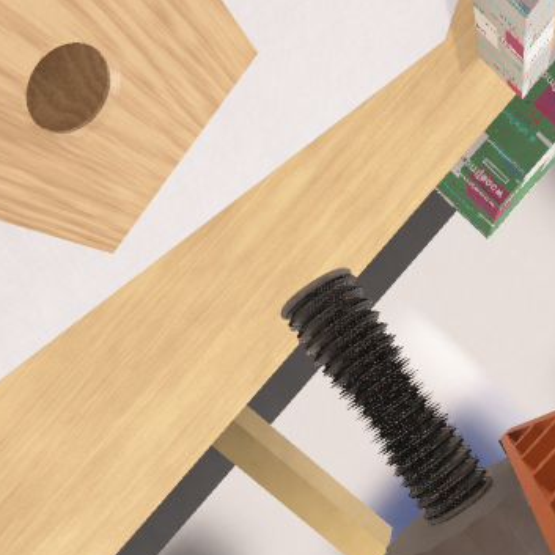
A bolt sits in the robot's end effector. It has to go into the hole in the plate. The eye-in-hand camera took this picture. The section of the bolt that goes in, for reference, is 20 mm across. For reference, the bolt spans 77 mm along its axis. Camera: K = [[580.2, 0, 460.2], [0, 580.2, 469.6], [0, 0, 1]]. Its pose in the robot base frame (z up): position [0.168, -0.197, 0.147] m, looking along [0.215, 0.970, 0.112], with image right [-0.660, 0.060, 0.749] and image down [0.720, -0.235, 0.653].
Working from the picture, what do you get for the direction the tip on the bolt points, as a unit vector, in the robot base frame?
[-0.25, 0.01, -0.97]
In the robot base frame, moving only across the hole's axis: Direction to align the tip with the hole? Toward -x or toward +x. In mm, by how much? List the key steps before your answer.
Move toward the bottom of the picture ≈ 2.4 mm, along [0.99, -0.16, 0.00]
Move away from the viewer ≈ -0.5 mm, along [0.16, 0.99, 0.00]
x: 2.4 × 0.99 + -0.5 × 0.16 = 2.3 mm
Answer: +x, 2.3 mm
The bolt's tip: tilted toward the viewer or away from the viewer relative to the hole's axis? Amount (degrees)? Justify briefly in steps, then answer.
If it were straight, the bolt would be seen about 75° from end-on
It's seen about 77° from end-on
Its rear end leans 77 - 75 = 2° away from the viewer, so its tip points toward the viewer
Answer: Toward, 2 degrees
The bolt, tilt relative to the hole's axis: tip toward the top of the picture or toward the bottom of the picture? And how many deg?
Up, 14 degrees
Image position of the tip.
[314, 291]
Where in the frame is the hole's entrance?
[73, 93]
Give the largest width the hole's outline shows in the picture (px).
96 px
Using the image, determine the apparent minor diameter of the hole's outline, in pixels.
77 px
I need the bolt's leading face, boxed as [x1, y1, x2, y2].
[281, 267, 347, 314]
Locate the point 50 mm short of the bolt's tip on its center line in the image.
[437, 467]
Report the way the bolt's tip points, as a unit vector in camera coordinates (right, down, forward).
[-0.56, -0.81, -0.16]
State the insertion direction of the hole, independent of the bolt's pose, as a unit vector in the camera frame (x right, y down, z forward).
[-0.75, -0.65, -0.11]
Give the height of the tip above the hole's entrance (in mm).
65.3 mm
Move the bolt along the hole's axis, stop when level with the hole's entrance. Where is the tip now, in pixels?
[81, 85]
